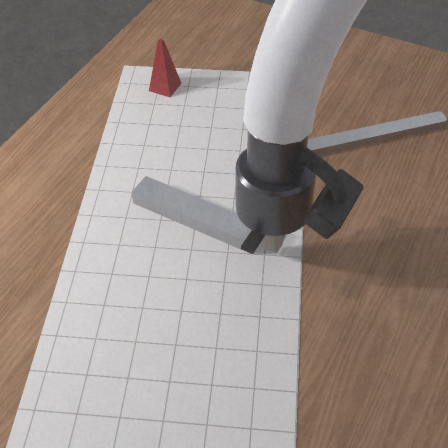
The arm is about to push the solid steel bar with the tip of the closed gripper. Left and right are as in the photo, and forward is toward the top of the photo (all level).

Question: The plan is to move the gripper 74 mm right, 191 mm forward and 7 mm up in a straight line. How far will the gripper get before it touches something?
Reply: All the way
